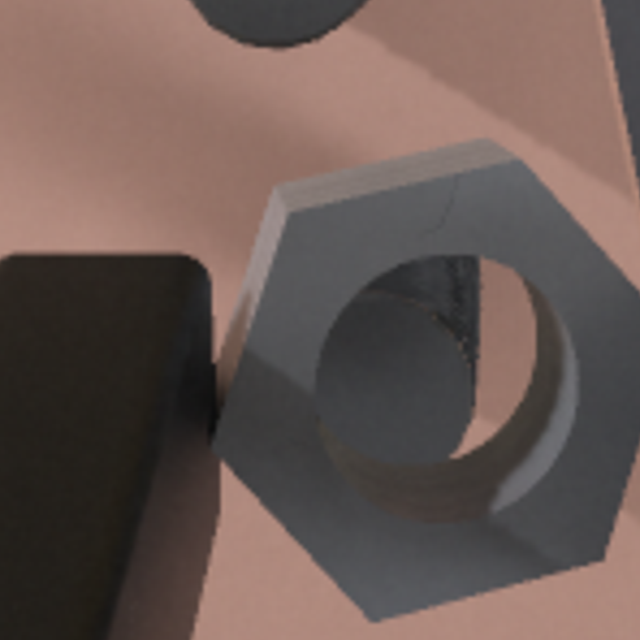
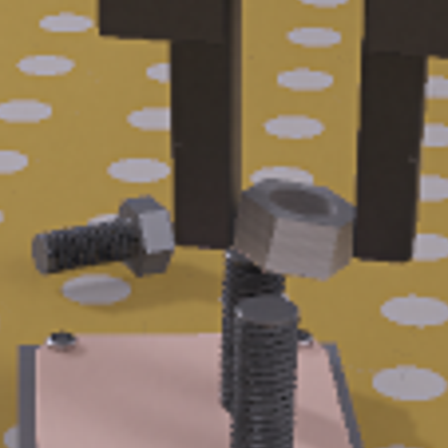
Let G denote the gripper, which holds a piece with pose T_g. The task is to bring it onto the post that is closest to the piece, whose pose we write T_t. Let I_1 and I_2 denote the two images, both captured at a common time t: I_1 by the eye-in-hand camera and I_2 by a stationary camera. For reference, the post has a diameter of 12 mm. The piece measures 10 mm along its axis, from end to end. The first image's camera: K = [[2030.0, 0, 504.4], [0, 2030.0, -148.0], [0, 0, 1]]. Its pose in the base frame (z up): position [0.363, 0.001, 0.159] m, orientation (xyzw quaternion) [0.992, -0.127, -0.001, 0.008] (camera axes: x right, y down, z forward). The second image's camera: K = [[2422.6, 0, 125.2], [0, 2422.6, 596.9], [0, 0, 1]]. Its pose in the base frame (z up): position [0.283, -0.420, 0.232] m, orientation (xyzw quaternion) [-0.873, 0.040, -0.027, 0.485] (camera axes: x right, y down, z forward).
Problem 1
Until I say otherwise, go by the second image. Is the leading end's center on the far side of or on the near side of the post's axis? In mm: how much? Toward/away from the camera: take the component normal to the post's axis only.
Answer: Far side, 5 mm

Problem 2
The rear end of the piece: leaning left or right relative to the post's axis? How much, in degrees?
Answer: Right, 10 deg

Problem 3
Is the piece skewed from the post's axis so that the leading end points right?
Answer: No

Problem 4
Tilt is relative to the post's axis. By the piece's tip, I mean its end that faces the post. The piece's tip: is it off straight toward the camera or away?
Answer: Toward, by 2°.

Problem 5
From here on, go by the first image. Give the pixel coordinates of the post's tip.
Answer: (369, 397)

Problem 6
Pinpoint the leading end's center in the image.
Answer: (418, 343)

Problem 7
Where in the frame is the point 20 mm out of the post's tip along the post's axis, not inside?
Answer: (339, 522)

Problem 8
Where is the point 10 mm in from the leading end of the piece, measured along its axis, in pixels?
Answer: (446, 387)

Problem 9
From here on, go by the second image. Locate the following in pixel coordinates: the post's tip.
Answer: (267, 308)

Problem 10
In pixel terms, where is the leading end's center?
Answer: (289, 255)

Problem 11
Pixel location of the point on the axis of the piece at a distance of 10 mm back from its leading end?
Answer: (302, 203)

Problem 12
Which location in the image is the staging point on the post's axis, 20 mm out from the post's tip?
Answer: (272, 204)

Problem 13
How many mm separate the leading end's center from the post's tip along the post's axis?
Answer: 8 mm

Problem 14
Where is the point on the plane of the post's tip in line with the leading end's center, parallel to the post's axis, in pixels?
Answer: (287, 297)

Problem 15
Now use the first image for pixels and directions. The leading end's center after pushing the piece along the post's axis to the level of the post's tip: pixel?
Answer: (424, 305)

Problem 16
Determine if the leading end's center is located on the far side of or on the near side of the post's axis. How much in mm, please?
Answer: Near side, 6 mm

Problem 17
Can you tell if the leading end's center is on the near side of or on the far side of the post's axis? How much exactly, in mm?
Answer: Near side, 6 mm

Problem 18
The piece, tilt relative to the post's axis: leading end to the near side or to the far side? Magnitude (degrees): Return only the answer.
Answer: Far side, 5 deg

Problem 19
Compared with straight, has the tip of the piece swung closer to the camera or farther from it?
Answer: farther
